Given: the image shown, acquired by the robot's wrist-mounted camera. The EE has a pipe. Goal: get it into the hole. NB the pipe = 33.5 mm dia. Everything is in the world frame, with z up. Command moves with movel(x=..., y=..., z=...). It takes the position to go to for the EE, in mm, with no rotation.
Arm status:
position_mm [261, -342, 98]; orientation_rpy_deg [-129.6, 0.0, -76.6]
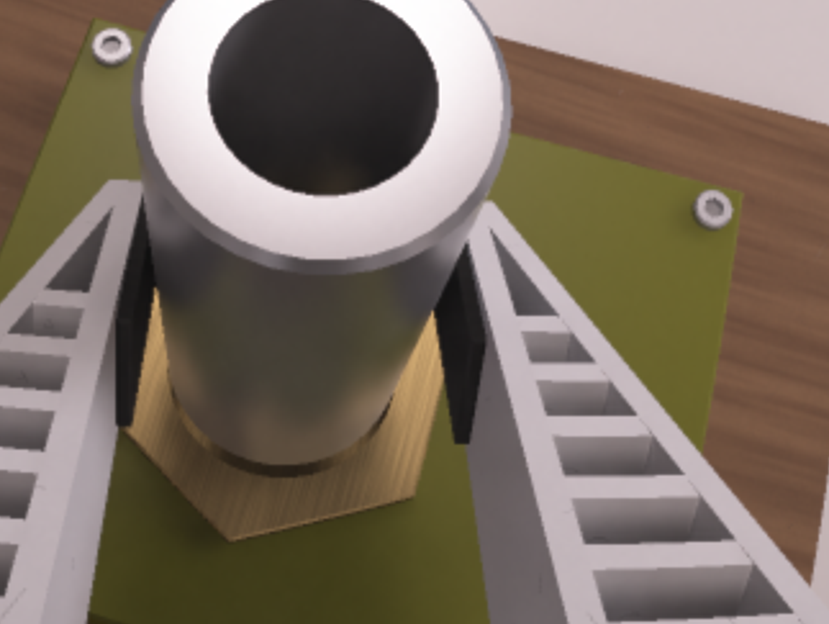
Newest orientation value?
[-129.6, 0.0, -76.6]
